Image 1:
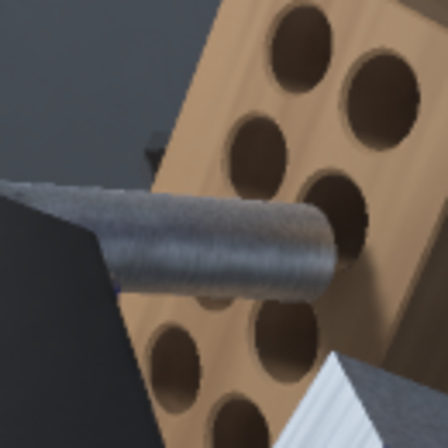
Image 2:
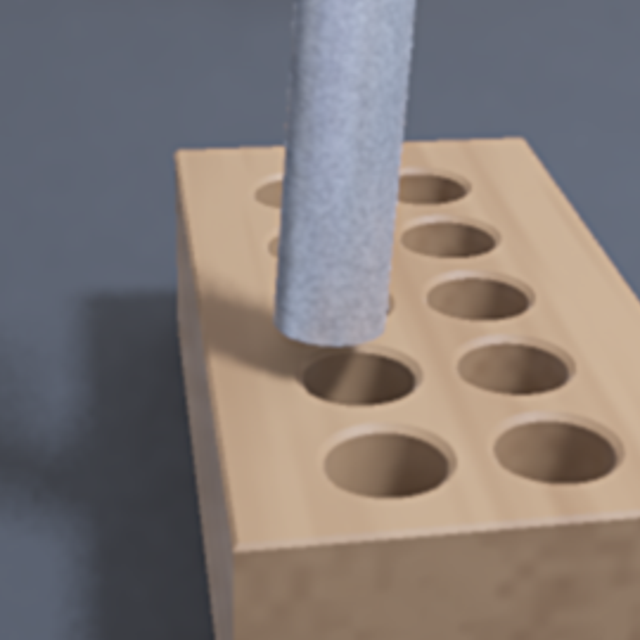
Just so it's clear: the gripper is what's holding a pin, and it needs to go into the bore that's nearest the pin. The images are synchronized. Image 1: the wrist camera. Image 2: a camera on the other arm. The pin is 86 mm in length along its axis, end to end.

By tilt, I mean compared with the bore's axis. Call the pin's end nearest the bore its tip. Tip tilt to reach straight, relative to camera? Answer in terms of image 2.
5° away from the camera.
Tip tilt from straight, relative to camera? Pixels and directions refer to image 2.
5° toward the camera.
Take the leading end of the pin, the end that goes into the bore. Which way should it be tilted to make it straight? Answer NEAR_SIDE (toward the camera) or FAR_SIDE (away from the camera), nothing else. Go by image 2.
FAR_SIDE
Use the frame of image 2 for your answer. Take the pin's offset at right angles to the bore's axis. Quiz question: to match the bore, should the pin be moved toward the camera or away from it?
Toward it
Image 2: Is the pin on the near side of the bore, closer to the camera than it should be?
No
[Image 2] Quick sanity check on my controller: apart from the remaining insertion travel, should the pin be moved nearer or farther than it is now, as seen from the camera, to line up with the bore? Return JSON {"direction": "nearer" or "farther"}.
{"direction": "nearer"}
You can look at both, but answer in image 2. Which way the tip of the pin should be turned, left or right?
It should be turned to the right.
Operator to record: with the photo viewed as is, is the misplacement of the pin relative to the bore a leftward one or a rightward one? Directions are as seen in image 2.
Leftward
